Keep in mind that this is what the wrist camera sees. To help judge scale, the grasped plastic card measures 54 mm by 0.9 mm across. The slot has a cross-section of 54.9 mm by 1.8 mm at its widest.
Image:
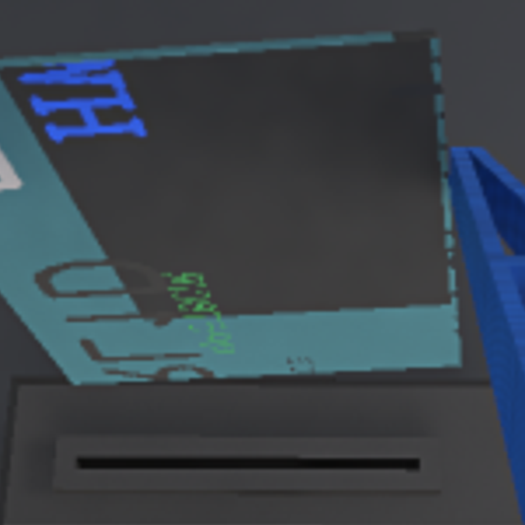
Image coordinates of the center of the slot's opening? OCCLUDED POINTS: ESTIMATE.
[248, 463]

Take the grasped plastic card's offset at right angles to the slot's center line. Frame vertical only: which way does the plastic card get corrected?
Toward the bottom

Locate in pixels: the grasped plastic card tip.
[265, 372]

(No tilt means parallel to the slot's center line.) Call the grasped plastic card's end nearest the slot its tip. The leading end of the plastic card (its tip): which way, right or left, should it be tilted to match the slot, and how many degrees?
Left, 8°

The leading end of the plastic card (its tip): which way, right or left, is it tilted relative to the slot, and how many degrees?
Right, 8°

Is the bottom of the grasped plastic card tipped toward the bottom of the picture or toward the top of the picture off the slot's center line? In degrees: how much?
Down, 3°

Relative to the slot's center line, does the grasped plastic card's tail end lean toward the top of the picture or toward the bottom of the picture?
Up

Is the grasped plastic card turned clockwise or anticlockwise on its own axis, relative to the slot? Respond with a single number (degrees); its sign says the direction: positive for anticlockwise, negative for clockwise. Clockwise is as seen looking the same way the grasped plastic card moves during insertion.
1

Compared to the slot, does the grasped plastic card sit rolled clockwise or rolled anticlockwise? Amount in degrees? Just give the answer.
Anticlockwise, 1°

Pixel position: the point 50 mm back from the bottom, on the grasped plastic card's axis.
[201, 223]

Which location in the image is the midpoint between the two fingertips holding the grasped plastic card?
[181, 166]

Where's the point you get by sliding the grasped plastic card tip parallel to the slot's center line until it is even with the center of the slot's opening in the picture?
[264, 436]

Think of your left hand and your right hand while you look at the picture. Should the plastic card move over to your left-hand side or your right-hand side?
It should move over to the left-hand side.

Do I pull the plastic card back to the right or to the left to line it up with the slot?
left
